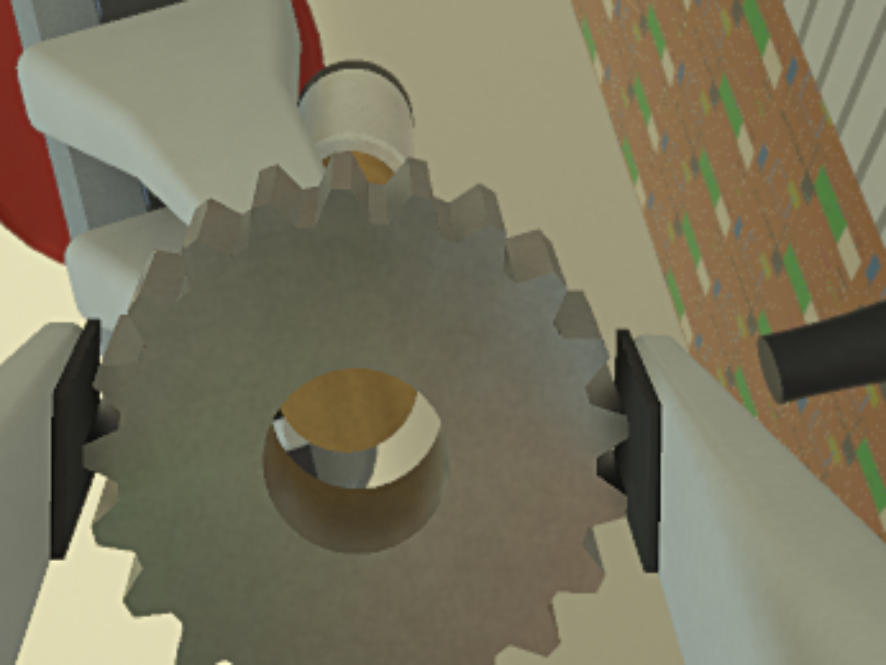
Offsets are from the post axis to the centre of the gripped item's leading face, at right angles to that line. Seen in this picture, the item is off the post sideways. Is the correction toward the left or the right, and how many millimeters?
Toward the left, 1.0 mm
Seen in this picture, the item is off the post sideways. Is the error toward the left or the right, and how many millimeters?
Toward the right, 1.0 mm
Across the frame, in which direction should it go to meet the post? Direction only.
left
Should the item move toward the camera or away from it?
away
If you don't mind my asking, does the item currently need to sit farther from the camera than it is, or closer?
farther
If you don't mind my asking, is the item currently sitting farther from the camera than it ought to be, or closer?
closer
